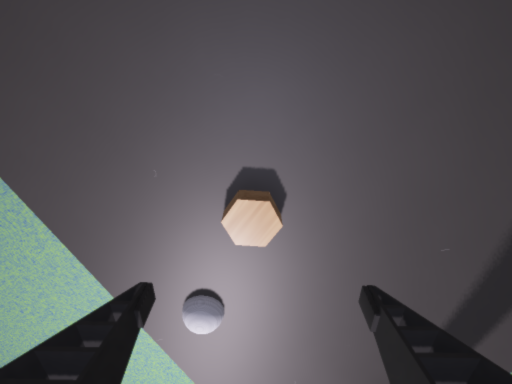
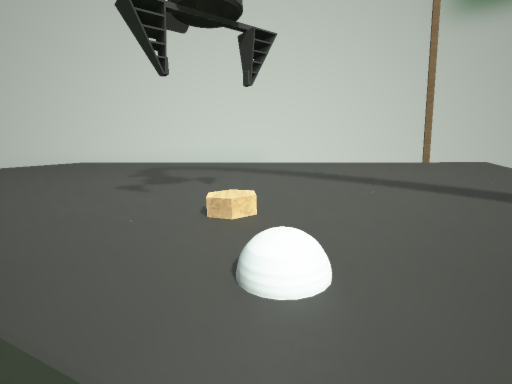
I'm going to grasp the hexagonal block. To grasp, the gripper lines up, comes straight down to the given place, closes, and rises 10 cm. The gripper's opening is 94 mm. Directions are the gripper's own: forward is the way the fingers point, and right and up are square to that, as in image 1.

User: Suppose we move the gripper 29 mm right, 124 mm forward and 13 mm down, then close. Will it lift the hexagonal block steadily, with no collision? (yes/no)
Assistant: no
